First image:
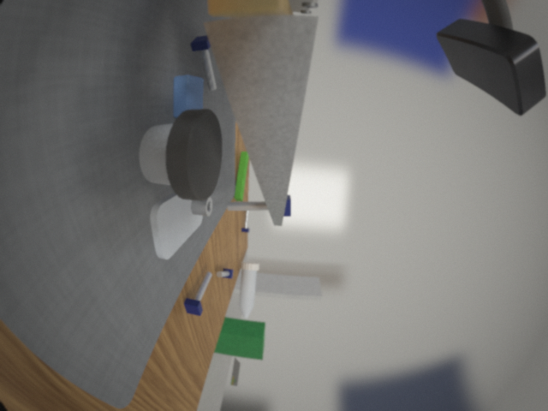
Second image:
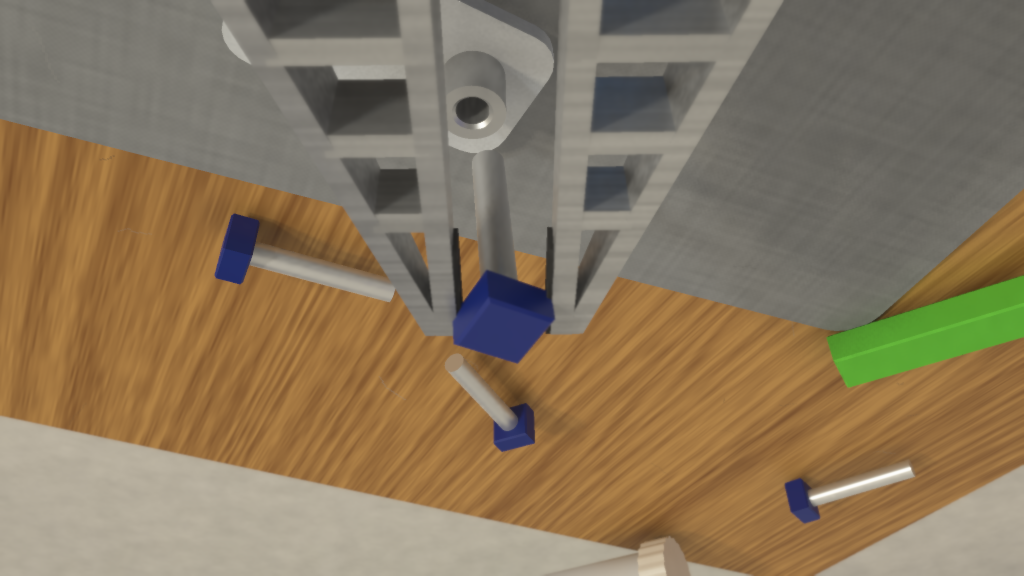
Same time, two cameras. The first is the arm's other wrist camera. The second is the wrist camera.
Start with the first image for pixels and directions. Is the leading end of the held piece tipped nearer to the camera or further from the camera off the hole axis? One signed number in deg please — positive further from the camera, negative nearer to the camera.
1
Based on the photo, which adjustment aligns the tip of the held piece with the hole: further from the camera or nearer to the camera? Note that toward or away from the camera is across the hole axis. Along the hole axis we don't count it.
nearer
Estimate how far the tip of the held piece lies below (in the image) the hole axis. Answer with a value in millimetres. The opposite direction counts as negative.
-1.4
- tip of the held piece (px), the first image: (228, 206)
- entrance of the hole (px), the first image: (209, 206)
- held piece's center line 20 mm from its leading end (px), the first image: (258, 205)
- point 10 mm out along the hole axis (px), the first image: (223, 208)
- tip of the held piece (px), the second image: (488, 163)
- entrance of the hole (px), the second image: (472, 113)
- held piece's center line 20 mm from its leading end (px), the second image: (495, 238)
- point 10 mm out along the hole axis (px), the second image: (471, 149)
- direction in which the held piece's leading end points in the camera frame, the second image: [-0.08, -0.71, 0.70]
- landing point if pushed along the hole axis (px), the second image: (488, 118)
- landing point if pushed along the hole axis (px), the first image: (210, 204)
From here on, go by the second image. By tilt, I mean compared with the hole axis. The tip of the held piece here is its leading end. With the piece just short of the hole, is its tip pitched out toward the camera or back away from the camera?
Back away from the camera
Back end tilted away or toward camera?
toward
